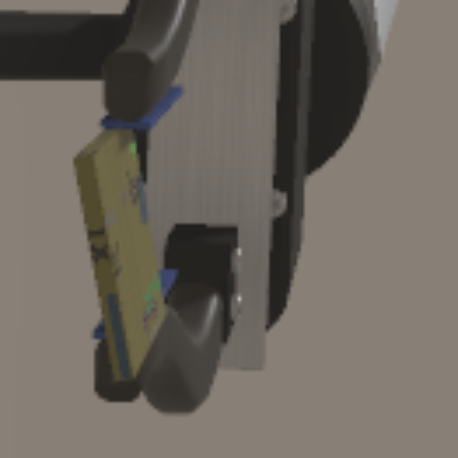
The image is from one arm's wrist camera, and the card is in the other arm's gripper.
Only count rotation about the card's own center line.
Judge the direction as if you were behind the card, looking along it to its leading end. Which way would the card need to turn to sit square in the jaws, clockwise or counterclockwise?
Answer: counterclockwise
